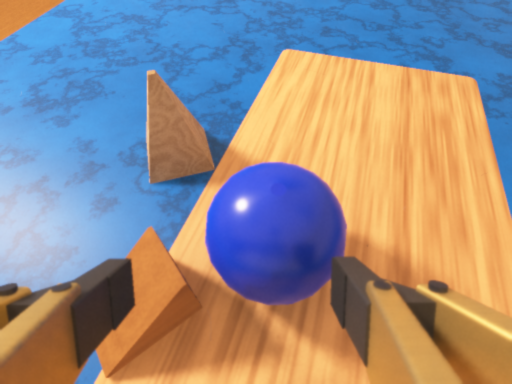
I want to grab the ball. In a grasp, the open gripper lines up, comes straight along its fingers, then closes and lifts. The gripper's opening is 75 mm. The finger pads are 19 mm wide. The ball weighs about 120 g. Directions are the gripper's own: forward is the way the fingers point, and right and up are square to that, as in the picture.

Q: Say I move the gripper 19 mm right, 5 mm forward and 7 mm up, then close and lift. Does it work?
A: No

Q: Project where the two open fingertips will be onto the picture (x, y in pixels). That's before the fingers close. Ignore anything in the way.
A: [186, 258] and [376, 257]

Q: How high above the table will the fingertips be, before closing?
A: 61 mm
